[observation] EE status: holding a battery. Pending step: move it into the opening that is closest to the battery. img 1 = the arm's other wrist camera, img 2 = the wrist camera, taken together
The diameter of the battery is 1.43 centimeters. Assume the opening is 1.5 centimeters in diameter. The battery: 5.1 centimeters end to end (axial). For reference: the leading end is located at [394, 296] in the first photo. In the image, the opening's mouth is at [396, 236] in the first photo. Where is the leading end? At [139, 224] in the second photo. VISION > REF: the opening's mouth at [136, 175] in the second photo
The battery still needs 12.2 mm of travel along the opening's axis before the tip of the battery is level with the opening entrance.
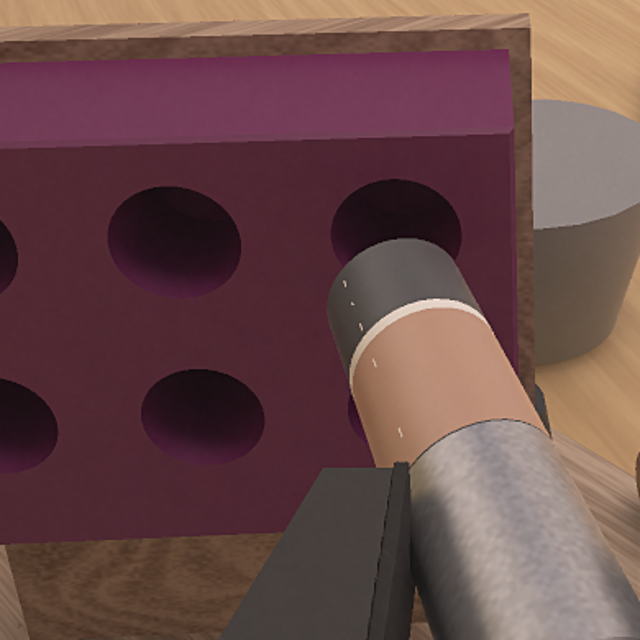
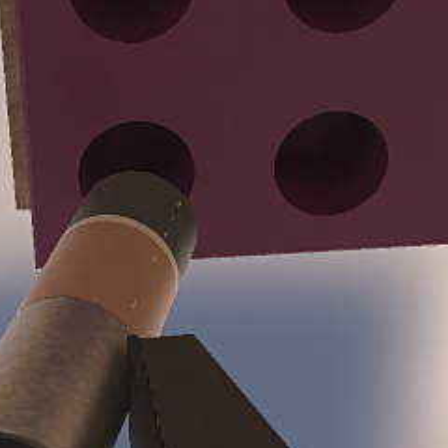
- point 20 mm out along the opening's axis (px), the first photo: [382, 346]

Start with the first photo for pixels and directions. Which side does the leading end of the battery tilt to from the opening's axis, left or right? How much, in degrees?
18° left

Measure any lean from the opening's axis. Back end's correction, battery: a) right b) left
b
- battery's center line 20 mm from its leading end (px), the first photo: [449, 422]
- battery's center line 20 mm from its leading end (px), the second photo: [95, 312]

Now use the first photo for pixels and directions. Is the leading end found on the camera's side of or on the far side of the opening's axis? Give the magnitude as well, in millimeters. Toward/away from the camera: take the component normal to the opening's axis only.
0.5 mm to the camera's side

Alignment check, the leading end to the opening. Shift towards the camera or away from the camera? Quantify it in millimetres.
0.5 mm away
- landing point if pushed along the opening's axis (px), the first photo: [401, 233]
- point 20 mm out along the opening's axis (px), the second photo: [150, 253]
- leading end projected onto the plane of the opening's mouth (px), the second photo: [132, 178]

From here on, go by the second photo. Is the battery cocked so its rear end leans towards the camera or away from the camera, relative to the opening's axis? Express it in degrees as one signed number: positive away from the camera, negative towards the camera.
-3

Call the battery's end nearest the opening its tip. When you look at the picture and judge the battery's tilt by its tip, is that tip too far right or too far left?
The tip is too far right.

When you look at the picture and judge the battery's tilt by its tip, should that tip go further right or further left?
The tip should go further left.
